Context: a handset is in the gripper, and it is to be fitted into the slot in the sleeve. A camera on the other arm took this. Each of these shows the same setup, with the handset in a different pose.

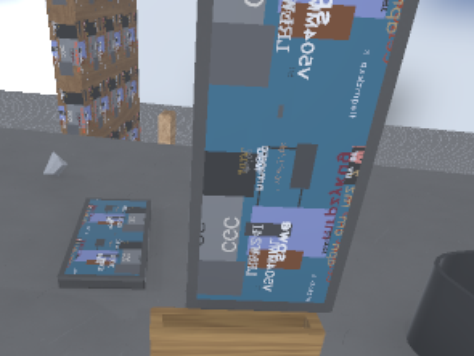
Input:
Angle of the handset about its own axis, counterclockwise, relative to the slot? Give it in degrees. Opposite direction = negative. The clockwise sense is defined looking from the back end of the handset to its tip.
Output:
-2.3
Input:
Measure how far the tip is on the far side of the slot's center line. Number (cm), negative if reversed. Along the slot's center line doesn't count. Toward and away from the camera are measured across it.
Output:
0.4
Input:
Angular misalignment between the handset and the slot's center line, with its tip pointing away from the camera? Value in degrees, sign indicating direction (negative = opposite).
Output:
1.9
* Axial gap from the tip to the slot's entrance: 0.5 cm

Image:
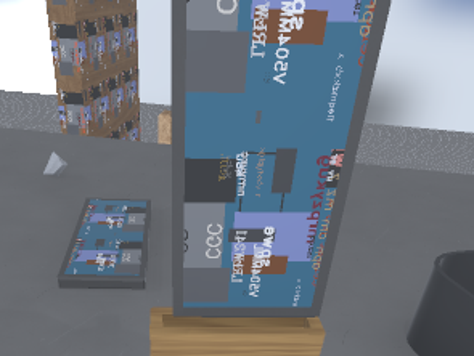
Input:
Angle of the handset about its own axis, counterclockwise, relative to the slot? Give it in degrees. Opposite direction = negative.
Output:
-1.1
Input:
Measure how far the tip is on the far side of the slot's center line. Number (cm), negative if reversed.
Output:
0.1
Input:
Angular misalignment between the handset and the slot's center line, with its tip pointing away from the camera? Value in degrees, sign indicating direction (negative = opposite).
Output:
0.6
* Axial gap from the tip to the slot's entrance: 0.3 cm

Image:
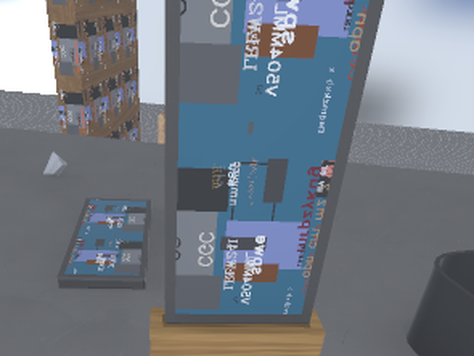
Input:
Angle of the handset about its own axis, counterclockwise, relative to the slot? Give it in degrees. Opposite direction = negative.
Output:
0.0
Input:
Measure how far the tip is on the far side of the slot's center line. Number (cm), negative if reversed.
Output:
0.0
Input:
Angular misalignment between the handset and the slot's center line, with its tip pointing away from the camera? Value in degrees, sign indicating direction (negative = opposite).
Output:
0.0
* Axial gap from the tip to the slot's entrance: 0.0 cm

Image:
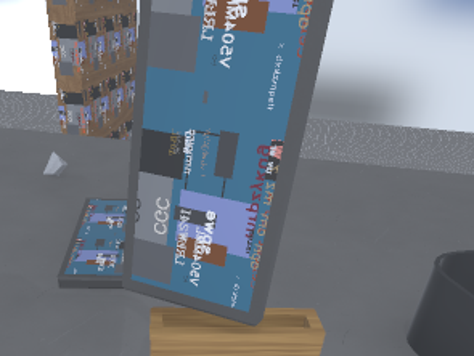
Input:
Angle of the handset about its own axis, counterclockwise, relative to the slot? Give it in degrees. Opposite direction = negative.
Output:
-27.4
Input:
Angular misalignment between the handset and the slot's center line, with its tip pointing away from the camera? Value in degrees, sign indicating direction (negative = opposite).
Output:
-10.6
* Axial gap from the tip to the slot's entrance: 0.5 cm

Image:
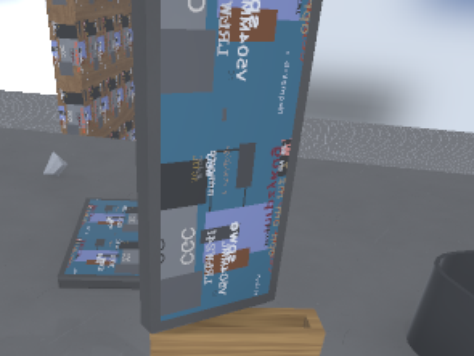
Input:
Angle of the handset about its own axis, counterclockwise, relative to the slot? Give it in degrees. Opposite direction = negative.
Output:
27.9
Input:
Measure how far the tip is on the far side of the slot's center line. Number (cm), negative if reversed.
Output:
-0.1
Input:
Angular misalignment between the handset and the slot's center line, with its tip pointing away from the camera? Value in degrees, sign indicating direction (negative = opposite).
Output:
-2.4
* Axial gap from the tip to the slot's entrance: 0.3 cm

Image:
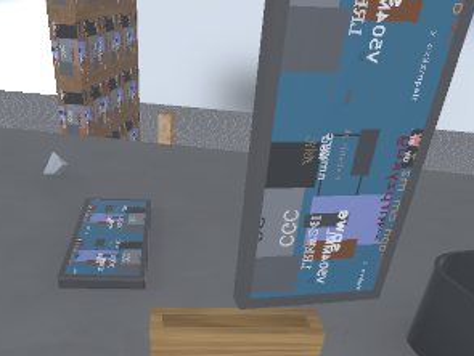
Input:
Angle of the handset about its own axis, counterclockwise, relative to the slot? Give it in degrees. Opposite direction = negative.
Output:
8.0
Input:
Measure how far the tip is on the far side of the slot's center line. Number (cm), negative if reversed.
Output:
0.6
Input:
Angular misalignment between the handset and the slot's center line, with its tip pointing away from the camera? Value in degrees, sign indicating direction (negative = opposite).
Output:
0.4
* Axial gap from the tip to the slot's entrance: 0.9 cm
